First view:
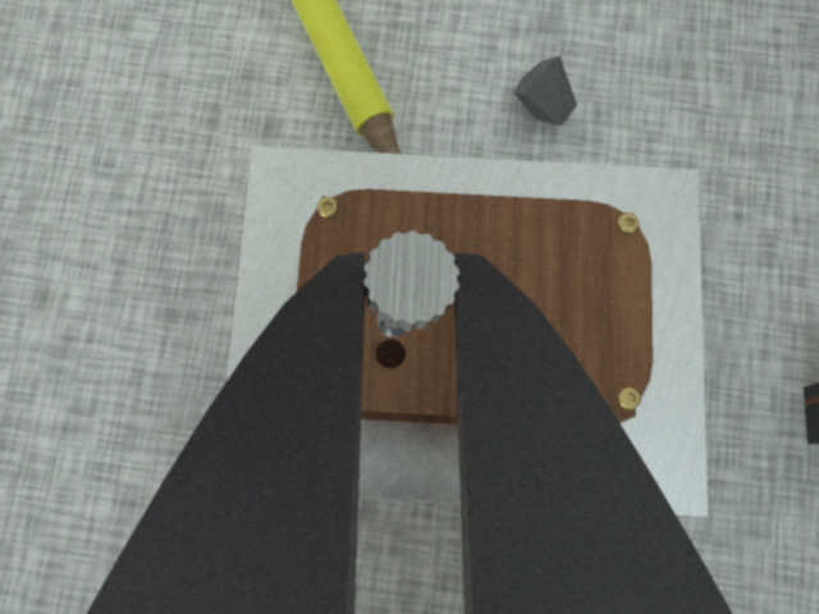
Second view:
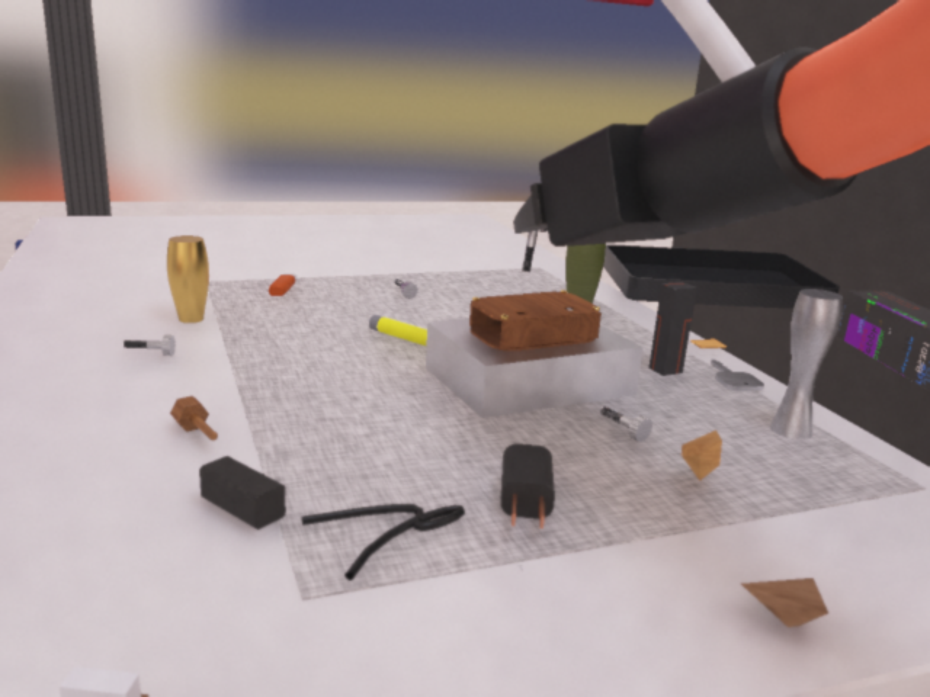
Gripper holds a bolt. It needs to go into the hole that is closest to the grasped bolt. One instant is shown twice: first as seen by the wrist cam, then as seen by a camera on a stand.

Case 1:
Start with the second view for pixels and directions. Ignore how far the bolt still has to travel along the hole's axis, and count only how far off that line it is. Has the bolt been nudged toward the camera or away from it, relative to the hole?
Away from it
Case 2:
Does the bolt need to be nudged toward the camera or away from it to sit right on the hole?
Toward it
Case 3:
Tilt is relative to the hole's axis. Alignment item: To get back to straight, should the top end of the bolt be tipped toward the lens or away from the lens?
The top end should be tipped 3° toward the lens.
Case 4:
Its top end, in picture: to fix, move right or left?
left
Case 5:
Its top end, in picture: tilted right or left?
right
